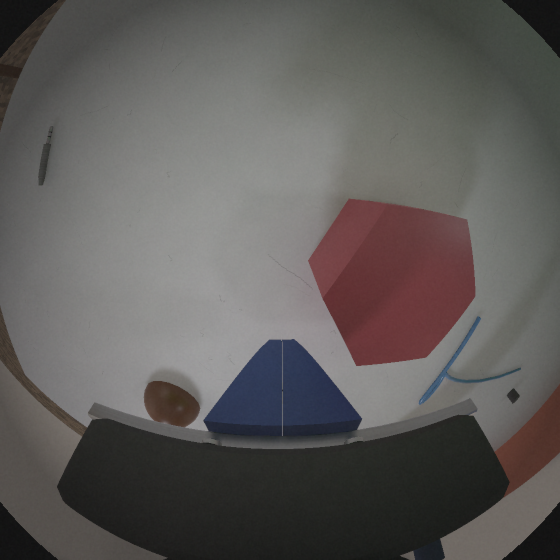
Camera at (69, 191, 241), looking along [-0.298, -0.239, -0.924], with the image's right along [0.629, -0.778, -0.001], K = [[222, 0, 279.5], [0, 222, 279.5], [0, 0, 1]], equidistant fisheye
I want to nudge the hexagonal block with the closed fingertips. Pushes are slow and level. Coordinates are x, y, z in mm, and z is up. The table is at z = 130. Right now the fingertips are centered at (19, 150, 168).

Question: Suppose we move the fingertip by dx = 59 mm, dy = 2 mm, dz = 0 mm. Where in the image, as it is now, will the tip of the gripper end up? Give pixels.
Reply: (381, 247)

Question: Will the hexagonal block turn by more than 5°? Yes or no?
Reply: Yes
